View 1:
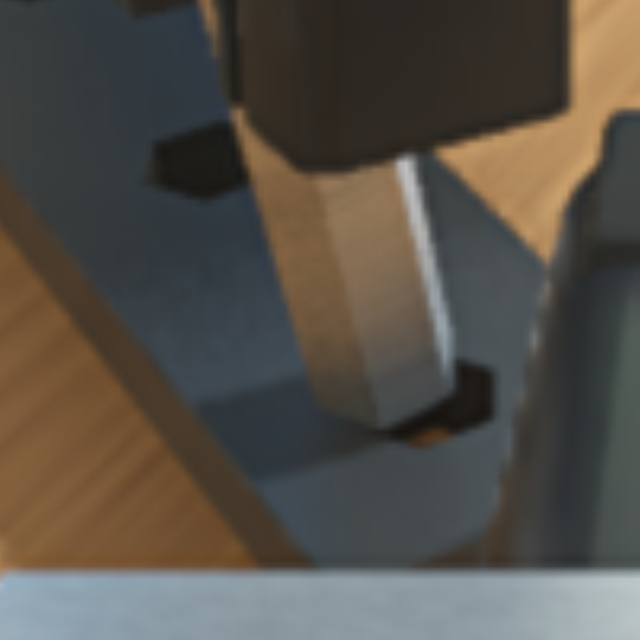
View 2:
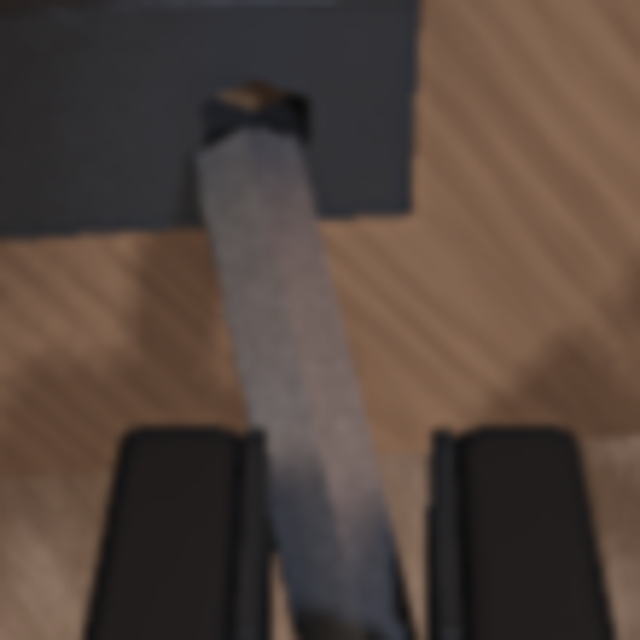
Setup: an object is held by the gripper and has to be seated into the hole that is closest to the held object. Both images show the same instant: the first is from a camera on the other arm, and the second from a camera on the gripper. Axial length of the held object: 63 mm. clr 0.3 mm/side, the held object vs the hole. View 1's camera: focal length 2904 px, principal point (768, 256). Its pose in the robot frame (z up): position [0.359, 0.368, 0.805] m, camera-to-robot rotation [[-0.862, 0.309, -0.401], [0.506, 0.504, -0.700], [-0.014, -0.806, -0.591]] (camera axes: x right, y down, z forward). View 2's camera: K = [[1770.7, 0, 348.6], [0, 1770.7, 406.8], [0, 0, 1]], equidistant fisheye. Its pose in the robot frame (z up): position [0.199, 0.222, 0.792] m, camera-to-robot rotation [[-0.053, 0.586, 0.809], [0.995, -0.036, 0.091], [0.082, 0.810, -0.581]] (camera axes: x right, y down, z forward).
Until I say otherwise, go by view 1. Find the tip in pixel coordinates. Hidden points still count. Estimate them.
(386, 376)
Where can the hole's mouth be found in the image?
(424, 398)
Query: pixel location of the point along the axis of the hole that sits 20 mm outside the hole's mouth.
(397, 144)
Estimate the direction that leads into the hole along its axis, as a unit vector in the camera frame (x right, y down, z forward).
[0.01, 0.81, 0.59]
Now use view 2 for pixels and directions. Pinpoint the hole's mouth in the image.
(257, 124)
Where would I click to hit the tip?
(246, 158)
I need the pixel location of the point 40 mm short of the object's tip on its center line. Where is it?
(344, 592)
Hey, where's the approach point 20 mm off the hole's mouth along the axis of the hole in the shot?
(269, 306)
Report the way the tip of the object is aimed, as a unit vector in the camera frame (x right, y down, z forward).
[-0.21, -0.87, 0.44]
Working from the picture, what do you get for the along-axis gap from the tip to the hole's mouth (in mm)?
2.0 mm
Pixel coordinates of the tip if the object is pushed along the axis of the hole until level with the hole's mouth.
(244, 141)
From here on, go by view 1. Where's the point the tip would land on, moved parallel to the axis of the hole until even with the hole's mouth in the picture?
(388, 400)
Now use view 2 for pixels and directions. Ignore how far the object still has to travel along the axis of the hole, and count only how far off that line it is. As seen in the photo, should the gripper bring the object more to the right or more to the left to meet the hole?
It should bring it more to the right.
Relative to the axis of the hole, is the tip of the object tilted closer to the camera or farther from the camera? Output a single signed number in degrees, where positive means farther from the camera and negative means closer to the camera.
-9
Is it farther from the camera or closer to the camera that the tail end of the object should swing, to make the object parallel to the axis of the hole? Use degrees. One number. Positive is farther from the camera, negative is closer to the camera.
-9
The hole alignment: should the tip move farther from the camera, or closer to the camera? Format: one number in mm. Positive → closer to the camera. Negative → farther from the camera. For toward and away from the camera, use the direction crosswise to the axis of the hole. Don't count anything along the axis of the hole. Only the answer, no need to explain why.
2.0
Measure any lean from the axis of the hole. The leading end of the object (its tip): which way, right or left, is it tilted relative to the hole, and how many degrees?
Left, 7°
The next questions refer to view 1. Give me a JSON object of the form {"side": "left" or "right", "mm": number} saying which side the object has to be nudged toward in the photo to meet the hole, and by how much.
{"side": "right", "mm": 2.3}
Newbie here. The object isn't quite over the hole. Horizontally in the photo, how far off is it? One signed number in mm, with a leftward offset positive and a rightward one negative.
+2.3 mm
